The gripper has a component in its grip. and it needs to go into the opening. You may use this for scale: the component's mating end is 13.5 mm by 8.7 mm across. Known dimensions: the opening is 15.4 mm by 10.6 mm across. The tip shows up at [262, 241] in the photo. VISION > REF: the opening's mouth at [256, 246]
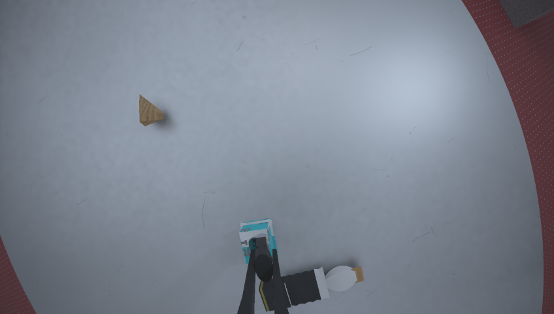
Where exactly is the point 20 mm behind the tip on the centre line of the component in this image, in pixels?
[263, 250]
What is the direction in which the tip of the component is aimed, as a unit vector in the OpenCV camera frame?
[-0.07, 0.00, 1.00]
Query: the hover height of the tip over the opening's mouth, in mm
3.7 mm
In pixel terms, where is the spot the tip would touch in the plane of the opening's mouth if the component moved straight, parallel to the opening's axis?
[263, 239]
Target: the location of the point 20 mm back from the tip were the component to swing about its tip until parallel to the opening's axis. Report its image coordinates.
[259, 251]
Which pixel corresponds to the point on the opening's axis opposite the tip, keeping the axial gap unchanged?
[255, 248]
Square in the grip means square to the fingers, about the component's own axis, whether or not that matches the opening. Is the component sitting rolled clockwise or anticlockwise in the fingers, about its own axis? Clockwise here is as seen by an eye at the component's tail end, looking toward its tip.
Anticlockwise
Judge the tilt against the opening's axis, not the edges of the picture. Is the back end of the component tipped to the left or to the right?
right
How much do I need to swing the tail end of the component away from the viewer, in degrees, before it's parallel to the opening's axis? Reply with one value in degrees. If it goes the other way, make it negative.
3.1
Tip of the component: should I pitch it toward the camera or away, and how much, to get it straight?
Toward, 3.1°
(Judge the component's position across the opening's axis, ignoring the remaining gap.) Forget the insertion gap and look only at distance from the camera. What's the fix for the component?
Move it away from the camera.
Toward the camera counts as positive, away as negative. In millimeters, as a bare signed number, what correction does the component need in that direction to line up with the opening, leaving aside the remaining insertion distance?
-7.3
